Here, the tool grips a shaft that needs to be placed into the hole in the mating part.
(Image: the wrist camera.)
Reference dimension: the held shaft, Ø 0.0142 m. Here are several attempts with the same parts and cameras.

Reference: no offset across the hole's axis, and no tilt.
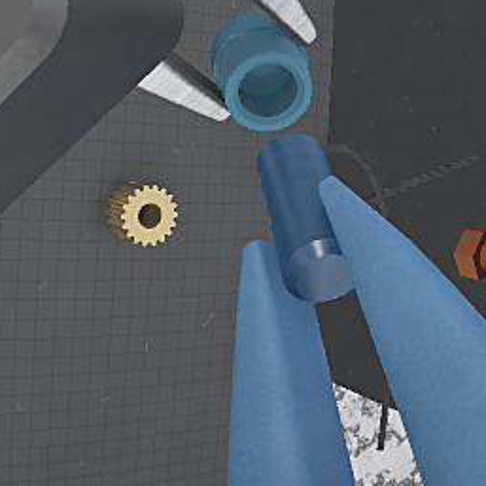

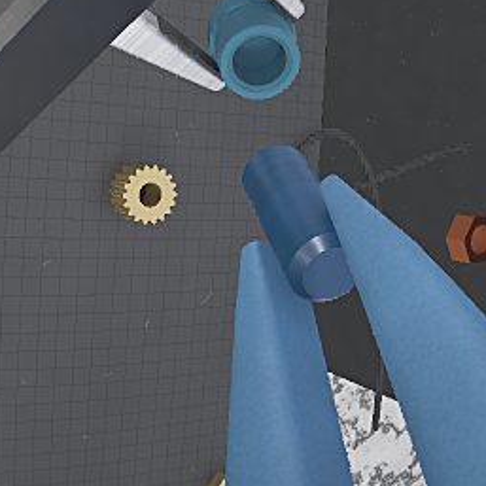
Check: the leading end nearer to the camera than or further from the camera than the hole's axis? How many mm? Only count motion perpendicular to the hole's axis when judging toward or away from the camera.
further, 1.7 mm

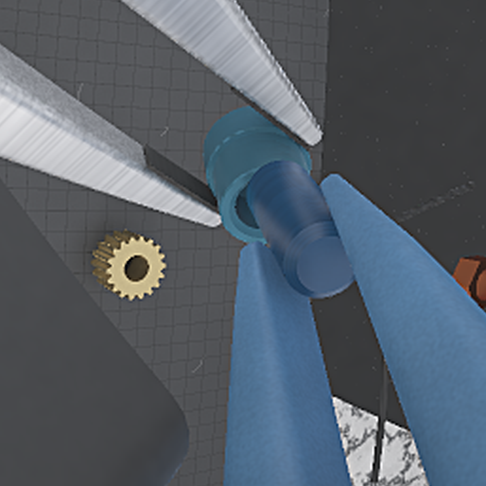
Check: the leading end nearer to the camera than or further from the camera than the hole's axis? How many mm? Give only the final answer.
nearer, 5.2 mm

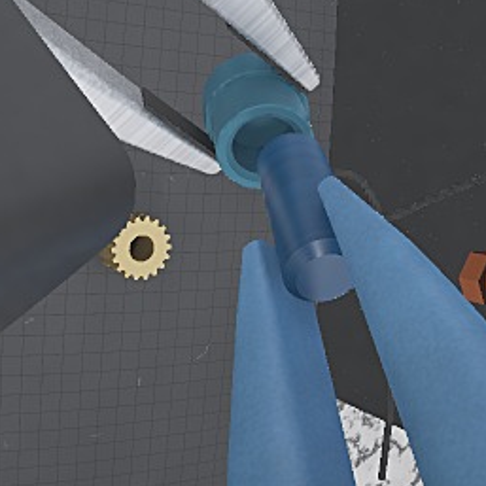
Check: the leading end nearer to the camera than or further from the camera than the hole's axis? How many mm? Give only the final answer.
nearer, 0.7 mm

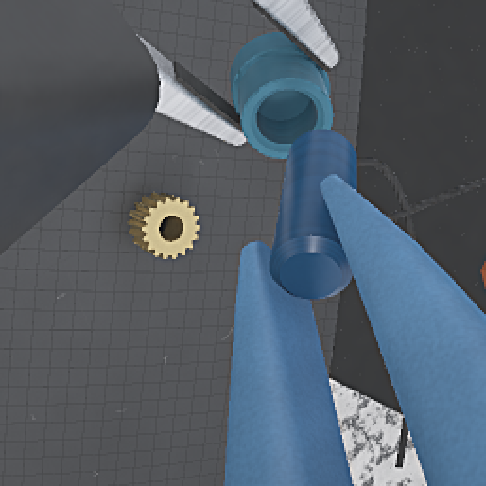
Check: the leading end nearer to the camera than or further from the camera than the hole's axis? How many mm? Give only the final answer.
nearer, 1.6 mm
